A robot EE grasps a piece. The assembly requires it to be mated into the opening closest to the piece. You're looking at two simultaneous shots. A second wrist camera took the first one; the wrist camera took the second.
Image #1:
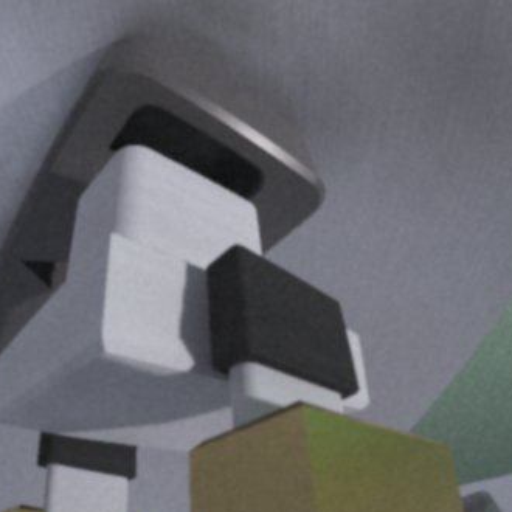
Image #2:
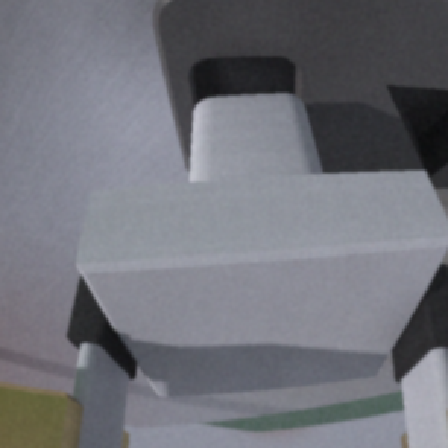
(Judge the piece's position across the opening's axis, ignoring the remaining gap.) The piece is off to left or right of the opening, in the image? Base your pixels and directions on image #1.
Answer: Left
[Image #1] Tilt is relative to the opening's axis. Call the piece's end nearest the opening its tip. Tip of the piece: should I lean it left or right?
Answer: Right.
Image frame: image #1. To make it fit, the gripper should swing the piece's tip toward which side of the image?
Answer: Right
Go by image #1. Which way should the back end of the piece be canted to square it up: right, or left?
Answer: It should be canted left.
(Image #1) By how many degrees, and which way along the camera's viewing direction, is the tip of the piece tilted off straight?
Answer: 9° toward the camera
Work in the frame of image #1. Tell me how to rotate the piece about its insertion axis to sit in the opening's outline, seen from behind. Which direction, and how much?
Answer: Counterclockwise, 2 degrees
